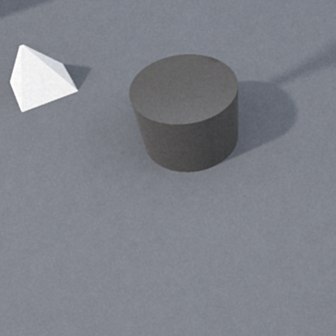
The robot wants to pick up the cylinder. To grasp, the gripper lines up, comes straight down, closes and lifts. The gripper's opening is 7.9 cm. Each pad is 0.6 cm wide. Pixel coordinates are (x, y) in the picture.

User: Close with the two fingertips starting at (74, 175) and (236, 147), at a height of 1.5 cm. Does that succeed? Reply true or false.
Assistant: false
